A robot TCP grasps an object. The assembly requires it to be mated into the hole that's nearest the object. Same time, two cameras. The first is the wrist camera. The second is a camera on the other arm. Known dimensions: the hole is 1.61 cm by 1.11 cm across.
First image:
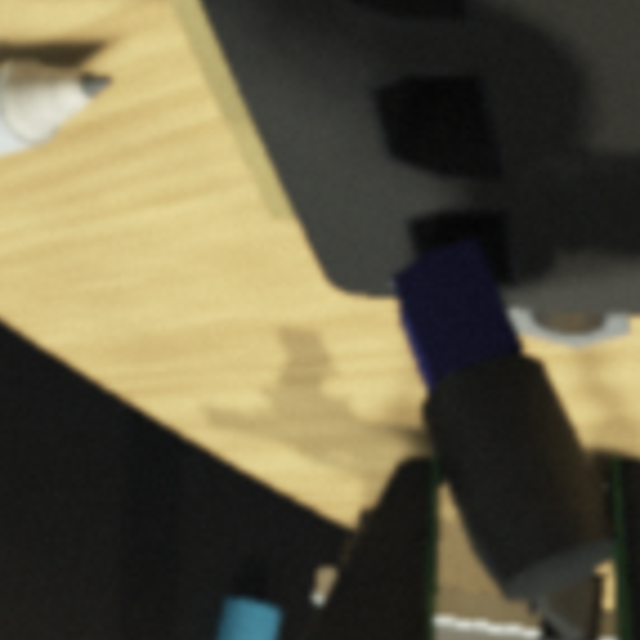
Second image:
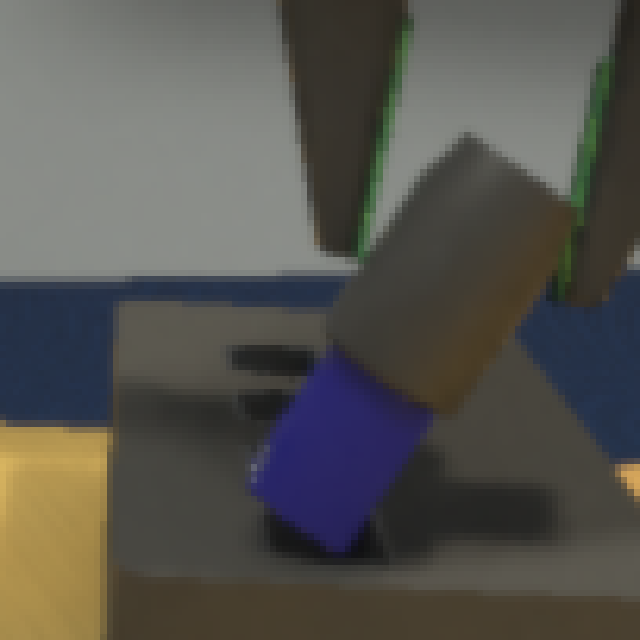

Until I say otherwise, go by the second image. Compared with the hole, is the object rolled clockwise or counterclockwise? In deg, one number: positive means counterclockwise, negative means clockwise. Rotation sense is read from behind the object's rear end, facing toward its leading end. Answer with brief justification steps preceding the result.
Across its leading end, its midline runs from [248, 476] to [339, 535]
Matched to the hole, that would run from [248, 478] to [339, 533]
So it's rolled about 6° clockwise
So: -6
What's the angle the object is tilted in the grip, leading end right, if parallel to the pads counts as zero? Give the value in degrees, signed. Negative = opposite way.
-22
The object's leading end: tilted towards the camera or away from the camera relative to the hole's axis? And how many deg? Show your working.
If it were straight, the object would be seen about 73° from end-on
It's seen about 78° from end-on
Its rear end leans 78 - 73 = 5° away from the camera, so its leading end points towards the camera
So: 5 degrees towards
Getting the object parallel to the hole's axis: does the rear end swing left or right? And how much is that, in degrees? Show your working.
Leading end at [293, 506]
30 mm back along its center line: [469, 247]
If it were straight, that would be at [319, 198]
The difference has a component of 154.9 px right
At about 10.69 px/mm, that's 154.9 / 10.69 = 14.5 mm
Its rear end leans asin(14.5 / 30) = 29° that way, so its leading end points left
So: 29 degrees left
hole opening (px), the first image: [463, 249]
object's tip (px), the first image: [435, 286]
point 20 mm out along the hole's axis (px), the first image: [437, 400]
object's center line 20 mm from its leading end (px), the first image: [494, 424]
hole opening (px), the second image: [322, 534]
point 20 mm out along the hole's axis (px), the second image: [339, 335]
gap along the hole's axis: 3.7 mm
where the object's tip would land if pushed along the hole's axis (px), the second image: [291, 542]
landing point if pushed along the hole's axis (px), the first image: [439, 260]
